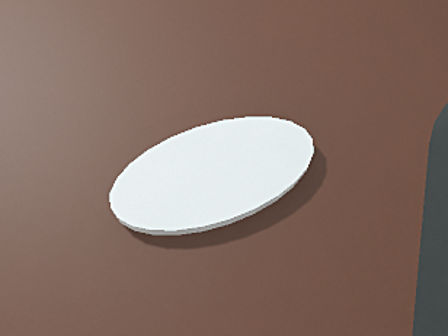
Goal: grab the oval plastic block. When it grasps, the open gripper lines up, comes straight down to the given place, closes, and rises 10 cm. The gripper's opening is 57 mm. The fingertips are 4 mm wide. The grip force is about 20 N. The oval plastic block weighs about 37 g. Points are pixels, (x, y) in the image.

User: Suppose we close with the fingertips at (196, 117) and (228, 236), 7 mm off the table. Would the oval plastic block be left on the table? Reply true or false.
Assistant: false
